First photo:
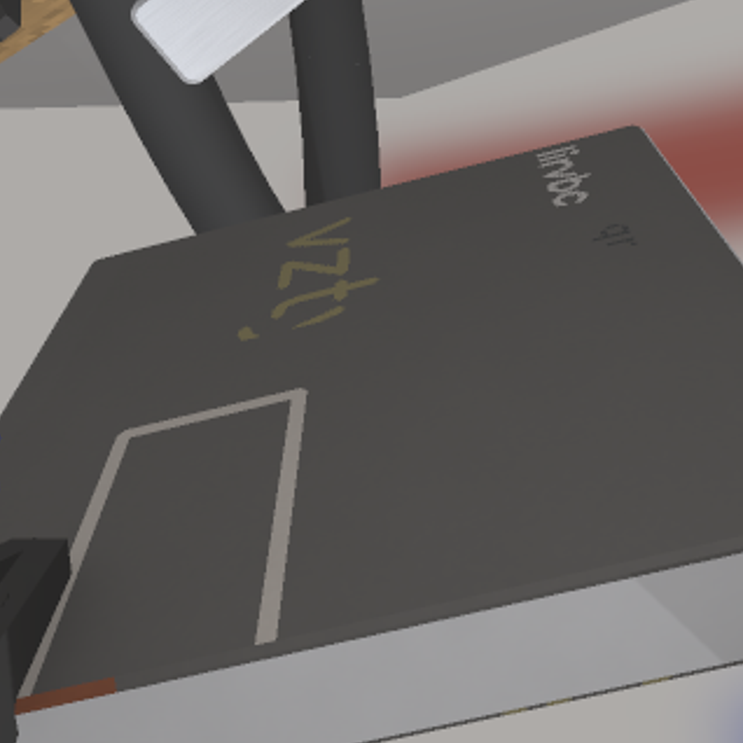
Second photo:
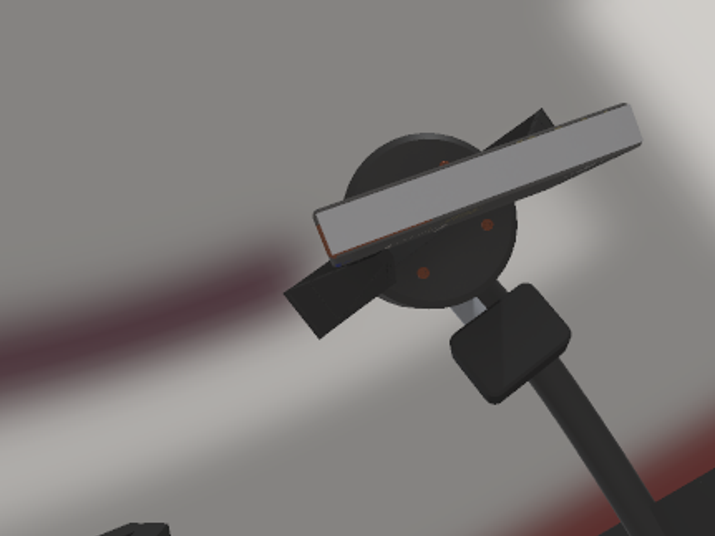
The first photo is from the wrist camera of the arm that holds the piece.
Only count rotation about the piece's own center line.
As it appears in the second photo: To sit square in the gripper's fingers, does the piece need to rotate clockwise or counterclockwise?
Counterclockwise
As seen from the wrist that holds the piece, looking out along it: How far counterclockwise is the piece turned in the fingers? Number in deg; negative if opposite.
+16
